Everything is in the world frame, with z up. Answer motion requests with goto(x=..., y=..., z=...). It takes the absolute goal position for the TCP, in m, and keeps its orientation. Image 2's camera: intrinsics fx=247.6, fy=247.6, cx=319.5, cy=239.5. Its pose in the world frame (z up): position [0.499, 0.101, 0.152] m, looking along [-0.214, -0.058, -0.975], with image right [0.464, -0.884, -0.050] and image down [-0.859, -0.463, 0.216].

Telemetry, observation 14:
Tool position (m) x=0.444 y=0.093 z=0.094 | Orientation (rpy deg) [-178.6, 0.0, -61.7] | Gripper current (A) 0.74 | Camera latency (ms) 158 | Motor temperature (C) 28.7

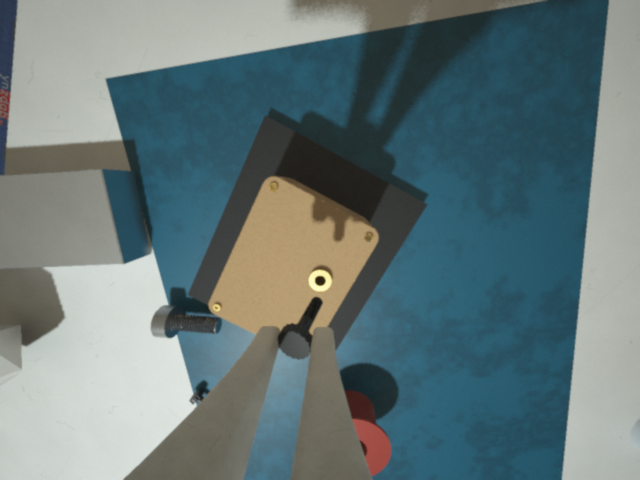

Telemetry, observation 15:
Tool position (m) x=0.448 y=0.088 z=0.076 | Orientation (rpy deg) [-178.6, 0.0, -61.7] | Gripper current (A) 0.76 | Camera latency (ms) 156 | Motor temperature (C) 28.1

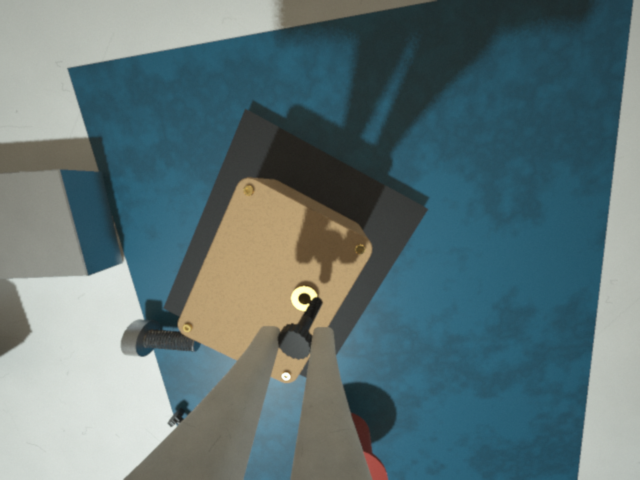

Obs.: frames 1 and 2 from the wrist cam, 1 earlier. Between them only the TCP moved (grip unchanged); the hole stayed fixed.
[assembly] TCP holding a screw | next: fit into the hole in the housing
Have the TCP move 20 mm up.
goto(x=0.448, y=0.088, z=0.096)
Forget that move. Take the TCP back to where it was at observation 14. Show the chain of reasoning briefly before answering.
Now at x=0.448 y=0.088 z=0.076
Move by x=-0.004 y=0.005 z=0.018
x: 0.448 - 0.004 = 0.444
y: 0.088 + 0.005 = 0.093
z: 0.076 + 0.018 = 0.094
Answer: goto(x=0.444, y=0.093, z=0.094)
